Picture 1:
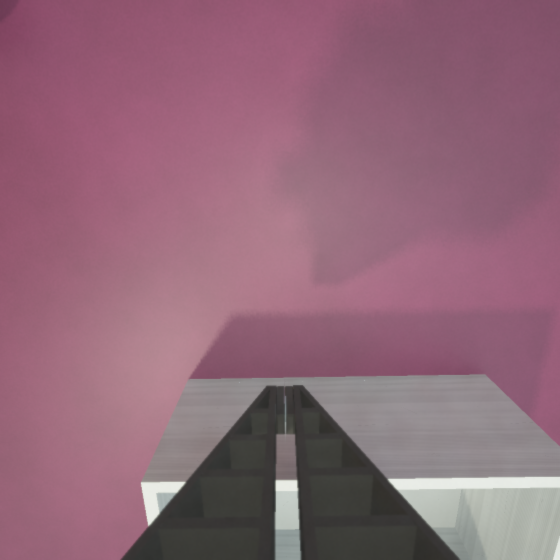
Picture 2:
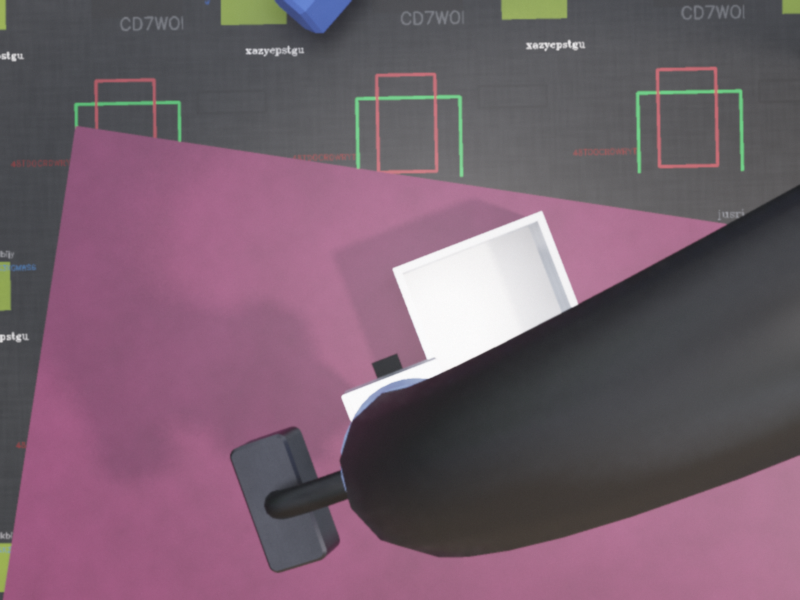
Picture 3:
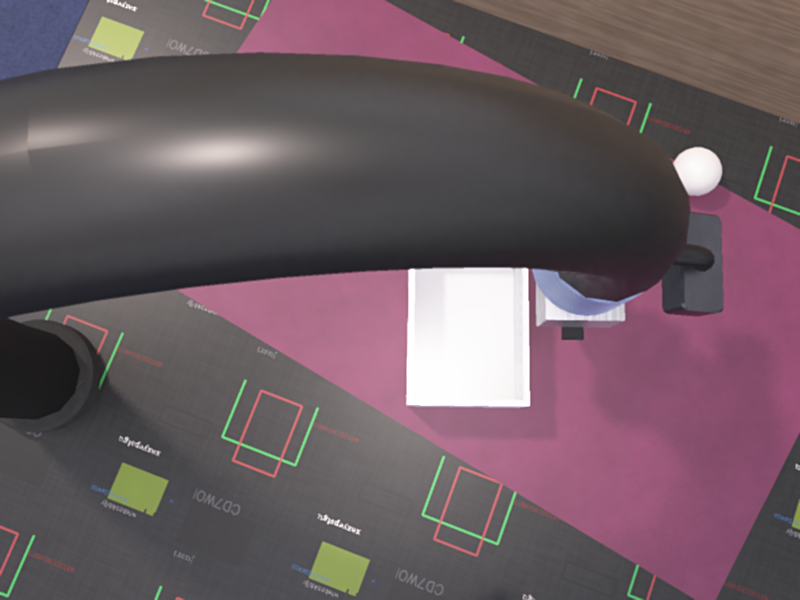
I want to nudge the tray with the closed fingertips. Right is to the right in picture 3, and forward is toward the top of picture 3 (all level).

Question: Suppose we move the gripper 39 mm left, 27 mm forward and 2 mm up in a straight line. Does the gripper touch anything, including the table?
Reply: Yes
